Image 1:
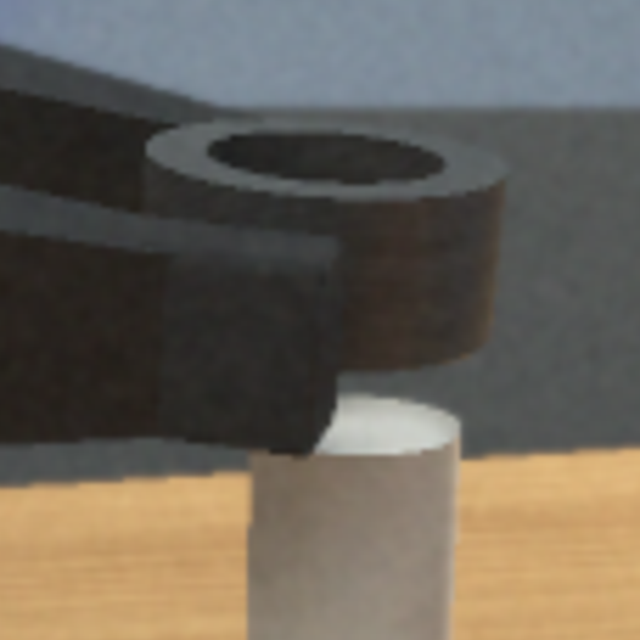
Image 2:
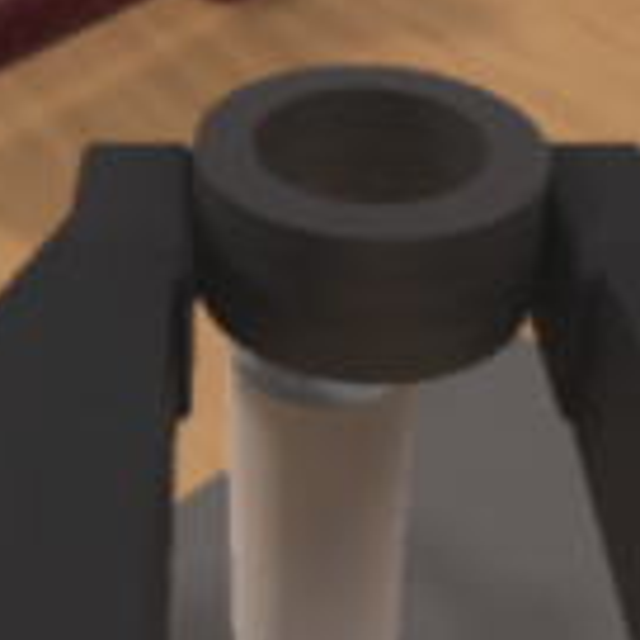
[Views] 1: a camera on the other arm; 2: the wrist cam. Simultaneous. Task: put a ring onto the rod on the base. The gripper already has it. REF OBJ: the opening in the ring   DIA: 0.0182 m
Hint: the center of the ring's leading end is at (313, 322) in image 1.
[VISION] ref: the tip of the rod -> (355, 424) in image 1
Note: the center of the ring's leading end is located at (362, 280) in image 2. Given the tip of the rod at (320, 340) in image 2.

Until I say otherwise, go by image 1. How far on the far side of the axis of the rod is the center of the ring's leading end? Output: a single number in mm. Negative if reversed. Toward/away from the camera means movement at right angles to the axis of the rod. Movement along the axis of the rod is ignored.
-2

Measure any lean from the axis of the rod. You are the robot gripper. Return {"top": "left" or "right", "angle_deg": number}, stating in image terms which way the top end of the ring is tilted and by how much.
{"top": "right", "angle_deg": 2.6}

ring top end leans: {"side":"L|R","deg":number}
{"side":"R","deg":2.6}

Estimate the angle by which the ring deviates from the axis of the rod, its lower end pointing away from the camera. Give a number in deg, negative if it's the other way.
1.8

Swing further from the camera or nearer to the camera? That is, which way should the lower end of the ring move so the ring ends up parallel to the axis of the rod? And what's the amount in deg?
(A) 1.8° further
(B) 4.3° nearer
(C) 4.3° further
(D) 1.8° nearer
D

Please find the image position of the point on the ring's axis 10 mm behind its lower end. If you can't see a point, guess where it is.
(323, 194)

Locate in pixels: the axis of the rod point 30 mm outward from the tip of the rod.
(368, 40)

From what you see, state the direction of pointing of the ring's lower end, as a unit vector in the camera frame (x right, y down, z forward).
[-0.05, 0.93, 0.35]

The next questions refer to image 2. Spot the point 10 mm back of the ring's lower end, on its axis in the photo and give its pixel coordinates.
(368, 174)

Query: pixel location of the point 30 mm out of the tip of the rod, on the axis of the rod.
(326, 31)

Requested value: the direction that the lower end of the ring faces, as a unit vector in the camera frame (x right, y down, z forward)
[0.00, 0.86, 0.50]

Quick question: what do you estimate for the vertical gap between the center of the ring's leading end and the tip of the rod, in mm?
9

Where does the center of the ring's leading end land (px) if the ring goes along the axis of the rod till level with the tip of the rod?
(358, 363)

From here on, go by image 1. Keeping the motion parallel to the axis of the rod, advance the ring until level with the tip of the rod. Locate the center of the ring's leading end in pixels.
(310, 432)

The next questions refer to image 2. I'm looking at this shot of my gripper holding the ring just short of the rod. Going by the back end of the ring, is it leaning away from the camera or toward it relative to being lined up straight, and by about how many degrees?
Away from the camera, 3.0°

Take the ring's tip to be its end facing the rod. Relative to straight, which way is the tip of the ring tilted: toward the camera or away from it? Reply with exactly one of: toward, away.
toward
